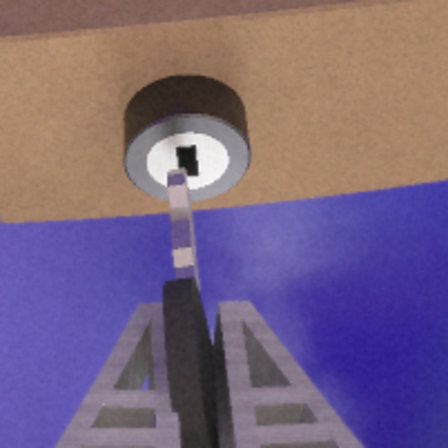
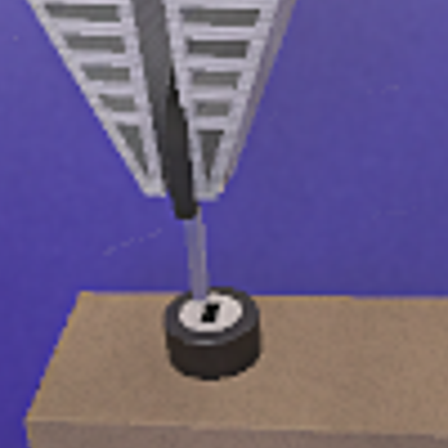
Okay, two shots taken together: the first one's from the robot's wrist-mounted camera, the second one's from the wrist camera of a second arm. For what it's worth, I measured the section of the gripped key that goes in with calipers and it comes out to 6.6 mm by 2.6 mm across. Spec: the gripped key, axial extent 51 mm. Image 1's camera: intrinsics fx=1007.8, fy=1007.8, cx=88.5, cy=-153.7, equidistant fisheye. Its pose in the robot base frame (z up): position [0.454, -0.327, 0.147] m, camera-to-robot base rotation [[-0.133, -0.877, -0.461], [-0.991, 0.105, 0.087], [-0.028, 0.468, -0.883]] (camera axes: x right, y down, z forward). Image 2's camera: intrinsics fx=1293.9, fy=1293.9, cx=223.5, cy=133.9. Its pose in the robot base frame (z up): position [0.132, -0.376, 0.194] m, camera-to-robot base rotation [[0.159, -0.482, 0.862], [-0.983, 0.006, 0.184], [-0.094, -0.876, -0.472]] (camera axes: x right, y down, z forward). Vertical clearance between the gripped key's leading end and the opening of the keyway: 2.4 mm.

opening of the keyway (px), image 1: (187, 161)
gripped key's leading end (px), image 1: (177, 173)
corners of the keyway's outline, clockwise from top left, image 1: (175, 146), (196, 144), (199, 176), (178, 178)
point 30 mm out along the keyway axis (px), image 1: (197, 319)
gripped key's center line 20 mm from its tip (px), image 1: (186, 277)
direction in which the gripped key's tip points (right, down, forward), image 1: [0.00, -0.49, 0.87]
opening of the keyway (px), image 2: (210, 312)
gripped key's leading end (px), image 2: (201, 302)
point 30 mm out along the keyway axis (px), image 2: (195, 186)
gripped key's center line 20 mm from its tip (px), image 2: (193, 220)
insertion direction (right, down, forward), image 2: [0.09, 0.88, 0.47]
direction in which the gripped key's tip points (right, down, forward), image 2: [0.07, 0.86, 0.50]
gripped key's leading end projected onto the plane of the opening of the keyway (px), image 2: (202, 312)
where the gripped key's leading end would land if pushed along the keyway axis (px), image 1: (176, 162)

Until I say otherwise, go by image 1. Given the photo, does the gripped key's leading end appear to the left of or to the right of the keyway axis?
left

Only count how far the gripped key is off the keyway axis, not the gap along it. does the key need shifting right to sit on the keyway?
yes

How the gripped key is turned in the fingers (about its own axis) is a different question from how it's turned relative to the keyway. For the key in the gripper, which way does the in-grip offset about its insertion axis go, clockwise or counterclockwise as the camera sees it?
counterclockwise

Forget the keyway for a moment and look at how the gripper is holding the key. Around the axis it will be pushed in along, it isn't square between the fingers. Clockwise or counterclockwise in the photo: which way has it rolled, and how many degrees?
counterclockwise, 13 degrees

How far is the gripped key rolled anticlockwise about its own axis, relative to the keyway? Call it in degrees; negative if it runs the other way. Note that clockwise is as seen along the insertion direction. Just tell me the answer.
+5

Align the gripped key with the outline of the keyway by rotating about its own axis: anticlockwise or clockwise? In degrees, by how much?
5° clockwise

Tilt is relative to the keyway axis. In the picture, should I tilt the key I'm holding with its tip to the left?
No

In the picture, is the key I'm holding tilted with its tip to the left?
Yes

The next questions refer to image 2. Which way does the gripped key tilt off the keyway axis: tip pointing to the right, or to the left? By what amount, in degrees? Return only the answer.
1° left

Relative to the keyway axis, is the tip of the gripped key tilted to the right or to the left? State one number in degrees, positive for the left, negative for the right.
+1
